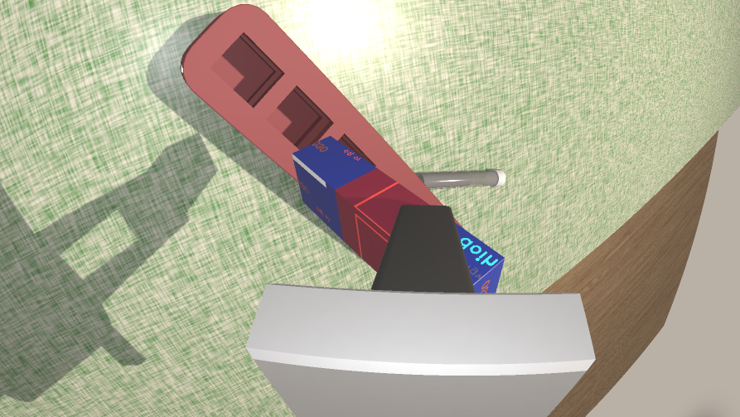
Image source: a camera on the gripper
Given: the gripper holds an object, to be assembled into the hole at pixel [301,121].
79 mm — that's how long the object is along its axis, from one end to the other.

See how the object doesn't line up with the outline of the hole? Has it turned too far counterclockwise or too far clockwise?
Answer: clockwise
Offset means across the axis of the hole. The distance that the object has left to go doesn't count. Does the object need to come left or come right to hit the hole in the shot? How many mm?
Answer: Right, 10.4 mm
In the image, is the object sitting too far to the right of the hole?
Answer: No
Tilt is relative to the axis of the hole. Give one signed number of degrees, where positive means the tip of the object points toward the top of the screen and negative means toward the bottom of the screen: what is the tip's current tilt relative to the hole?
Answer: 12
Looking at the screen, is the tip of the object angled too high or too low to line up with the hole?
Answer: Too high
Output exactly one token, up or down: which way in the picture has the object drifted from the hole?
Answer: down
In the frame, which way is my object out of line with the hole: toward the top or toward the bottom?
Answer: bottom
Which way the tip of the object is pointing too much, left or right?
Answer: It points too much to the left.
